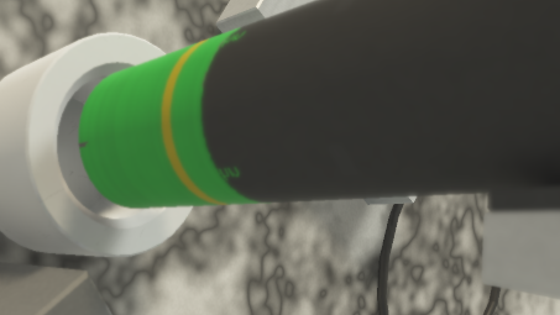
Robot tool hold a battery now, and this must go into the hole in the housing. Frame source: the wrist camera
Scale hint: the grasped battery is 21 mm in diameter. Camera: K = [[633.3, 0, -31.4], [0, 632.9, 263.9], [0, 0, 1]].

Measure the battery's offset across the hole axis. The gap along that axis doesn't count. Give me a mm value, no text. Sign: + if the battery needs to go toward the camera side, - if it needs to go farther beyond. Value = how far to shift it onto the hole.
-2.9
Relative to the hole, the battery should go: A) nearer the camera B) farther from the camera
B
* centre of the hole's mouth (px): (123,146)
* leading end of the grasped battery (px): (134,140)
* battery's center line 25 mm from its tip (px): (273,112)
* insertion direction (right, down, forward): [-0.41, -0.05, 0.91]
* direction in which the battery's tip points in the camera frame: [-0.41, -0.05, 0.91]
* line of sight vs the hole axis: 39°
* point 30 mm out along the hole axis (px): (281,116)
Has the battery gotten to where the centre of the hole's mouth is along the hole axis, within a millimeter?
no
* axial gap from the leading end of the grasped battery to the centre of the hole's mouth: 6.4 mm
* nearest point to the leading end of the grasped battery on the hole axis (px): (149,141)
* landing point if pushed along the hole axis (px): (108,145)
